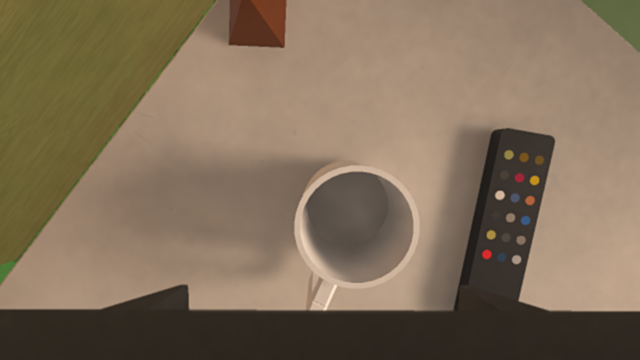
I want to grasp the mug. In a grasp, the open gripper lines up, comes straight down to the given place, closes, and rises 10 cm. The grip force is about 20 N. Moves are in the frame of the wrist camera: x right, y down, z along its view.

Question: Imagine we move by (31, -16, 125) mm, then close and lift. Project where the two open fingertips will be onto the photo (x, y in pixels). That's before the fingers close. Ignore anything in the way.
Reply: (302, 217) and (433, 217)

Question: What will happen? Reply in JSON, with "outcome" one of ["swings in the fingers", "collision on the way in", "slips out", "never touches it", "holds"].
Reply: {"outcome": "collision on the way in"}

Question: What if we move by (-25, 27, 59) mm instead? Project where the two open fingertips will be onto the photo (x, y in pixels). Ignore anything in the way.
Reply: (181, 319) and (360, 319)

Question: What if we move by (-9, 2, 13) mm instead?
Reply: (177, 297) and (419, 298)

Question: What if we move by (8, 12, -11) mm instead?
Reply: (202, 357) and (499, 359)

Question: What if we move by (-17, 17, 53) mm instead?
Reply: (193, 302) and (378, 303)

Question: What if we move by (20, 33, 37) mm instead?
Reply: (266, 352) and (471, 353)
